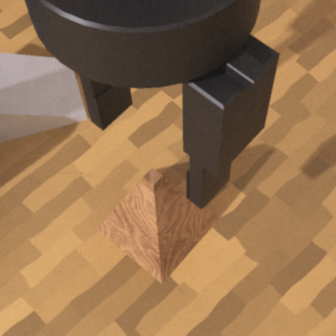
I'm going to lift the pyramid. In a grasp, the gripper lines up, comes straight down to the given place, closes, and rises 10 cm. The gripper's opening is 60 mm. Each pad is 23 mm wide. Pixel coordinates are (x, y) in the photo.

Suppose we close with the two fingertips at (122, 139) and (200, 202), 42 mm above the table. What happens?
It's held firmly, and lifts cleanly.
